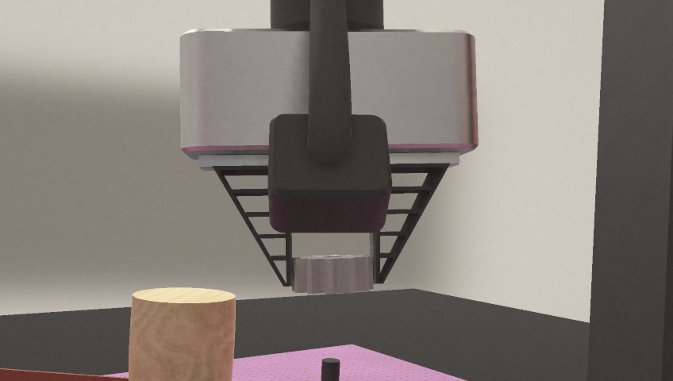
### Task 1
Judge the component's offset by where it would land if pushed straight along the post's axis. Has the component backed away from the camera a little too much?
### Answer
Yes

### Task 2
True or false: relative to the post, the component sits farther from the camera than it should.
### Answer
True

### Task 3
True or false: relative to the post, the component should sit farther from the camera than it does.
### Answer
False

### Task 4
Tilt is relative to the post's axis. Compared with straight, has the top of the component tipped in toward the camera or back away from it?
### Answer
It has tipped 2 degrees back away from the camera.

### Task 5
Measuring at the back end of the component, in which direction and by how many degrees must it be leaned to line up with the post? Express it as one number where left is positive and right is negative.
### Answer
-4°

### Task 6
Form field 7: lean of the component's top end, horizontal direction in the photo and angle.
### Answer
Left, 4°

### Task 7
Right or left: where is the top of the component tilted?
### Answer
left
